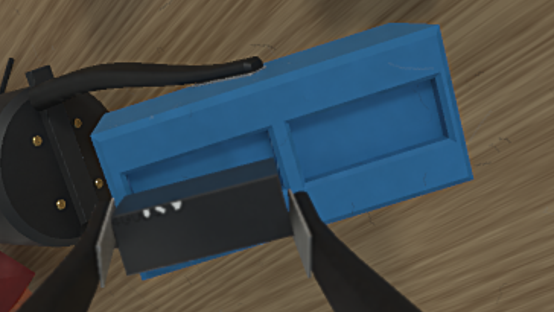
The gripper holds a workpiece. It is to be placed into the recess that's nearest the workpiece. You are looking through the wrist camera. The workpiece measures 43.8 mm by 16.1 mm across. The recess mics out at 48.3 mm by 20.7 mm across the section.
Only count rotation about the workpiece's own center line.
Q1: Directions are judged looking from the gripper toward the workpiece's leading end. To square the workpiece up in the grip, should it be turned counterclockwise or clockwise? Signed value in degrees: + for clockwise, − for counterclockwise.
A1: +13
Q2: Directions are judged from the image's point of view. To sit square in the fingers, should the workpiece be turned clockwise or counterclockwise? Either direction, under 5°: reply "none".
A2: clockwise
